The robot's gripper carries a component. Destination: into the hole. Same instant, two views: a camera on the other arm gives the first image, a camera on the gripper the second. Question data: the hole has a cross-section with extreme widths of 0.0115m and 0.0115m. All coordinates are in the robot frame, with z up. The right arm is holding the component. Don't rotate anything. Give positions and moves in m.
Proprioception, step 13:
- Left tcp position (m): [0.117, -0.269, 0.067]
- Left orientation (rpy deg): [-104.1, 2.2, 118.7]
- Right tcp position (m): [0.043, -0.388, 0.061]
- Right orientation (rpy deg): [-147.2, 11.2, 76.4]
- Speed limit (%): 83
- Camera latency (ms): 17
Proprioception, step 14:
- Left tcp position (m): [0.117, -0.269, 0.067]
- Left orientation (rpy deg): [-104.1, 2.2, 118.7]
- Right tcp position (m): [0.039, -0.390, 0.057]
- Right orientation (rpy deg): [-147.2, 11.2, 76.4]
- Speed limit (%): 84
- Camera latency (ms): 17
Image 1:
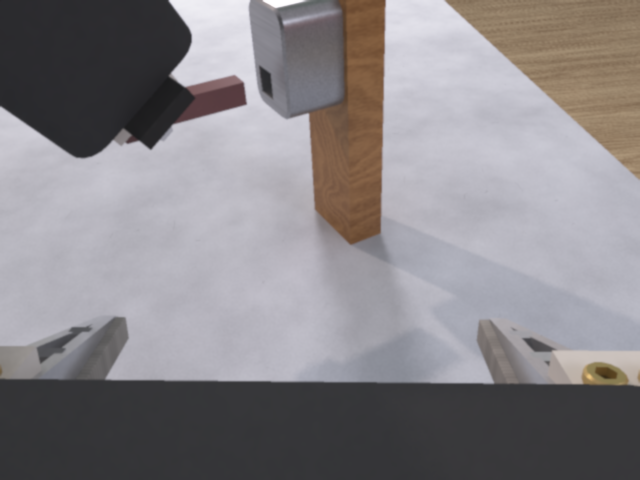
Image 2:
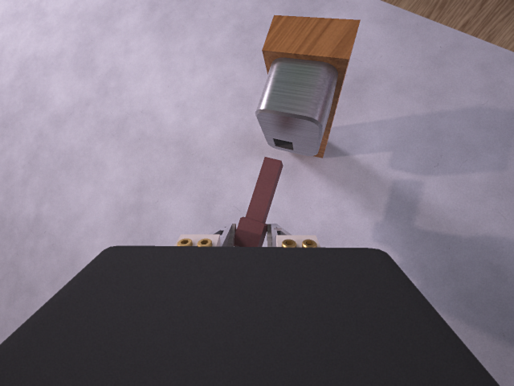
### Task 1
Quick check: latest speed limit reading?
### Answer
84%

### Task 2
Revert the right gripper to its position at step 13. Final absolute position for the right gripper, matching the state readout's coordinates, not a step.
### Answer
[0.043, -0.388, 0.061]
